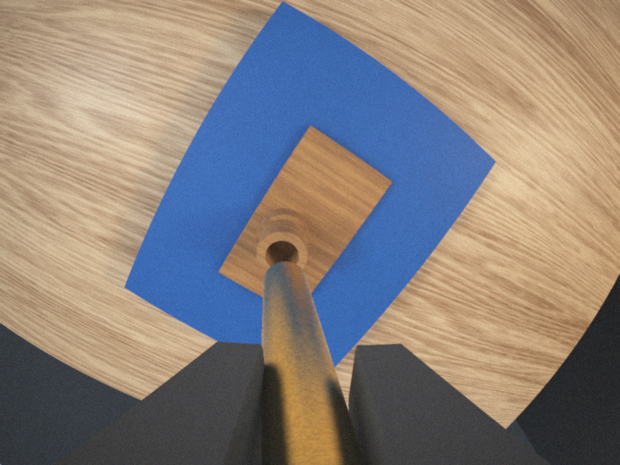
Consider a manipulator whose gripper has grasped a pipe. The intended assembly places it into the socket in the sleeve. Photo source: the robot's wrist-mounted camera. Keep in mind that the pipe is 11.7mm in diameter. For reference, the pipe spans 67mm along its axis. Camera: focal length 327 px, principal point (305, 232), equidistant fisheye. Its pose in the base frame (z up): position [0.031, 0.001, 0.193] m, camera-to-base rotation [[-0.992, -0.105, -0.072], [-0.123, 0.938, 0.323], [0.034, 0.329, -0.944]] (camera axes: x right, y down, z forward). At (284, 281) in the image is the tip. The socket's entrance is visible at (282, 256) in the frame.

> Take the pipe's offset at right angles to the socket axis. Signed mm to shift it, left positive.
1 mm
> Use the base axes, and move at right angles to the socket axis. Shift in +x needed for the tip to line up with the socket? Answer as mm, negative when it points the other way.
+1
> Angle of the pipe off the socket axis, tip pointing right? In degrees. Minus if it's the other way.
-4
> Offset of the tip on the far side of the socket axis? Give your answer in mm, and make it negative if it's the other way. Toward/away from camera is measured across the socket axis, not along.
-13
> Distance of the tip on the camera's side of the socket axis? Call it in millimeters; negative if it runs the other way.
+13
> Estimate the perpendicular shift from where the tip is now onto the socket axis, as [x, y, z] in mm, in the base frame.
[1.0, 13.5, 0.0]
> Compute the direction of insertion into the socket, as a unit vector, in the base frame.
[0.00, 0.00, -1.00]
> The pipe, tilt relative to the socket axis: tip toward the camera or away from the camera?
Away
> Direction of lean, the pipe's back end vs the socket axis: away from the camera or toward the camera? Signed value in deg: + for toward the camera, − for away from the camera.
+6
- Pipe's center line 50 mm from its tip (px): (304, 415)
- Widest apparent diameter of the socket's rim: 34 px
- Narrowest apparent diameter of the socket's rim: 31 px
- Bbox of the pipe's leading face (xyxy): [263, 261, 306, 301]
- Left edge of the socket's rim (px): (265, 255)
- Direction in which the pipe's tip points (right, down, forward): [-0.11, -0.23, 0.97]
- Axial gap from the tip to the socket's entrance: 48 mm
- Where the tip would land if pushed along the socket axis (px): (287, 226)
